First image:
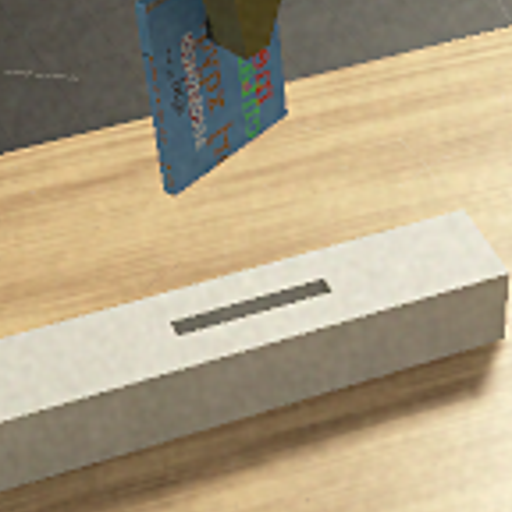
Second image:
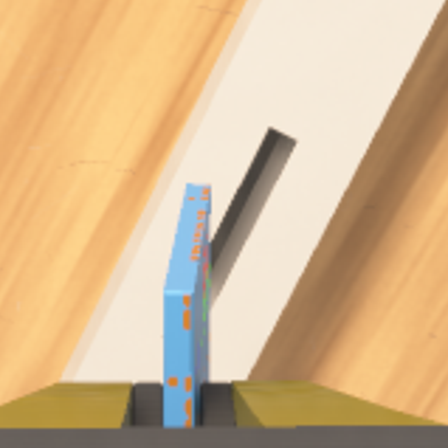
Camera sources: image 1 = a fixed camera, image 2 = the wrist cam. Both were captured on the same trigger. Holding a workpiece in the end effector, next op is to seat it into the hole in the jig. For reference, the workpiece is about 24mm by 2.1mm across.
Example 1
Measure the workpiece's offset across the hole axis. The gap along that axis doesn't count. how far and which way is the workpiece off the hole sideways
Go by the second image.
4 mm left

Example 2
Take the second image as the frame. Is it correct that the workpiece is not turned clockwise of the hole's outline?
Yes

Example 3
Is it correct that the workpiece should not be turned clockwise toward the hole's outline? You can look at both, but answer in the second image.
No

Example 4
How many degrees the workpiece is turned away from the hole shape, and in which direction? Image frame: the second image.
26.1° counterclockwise

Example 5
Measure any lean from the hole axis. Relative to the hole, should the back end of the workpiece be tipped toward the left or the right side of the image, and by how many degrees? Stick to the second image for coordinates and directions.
Toward the right side, 3.9 degrees

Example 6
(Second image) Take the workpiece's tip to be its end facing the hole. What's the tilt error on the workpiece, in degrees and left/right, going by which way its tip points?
3.9° right

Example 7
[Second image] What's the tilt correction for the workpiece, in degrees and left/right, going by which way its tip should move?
3.9° left
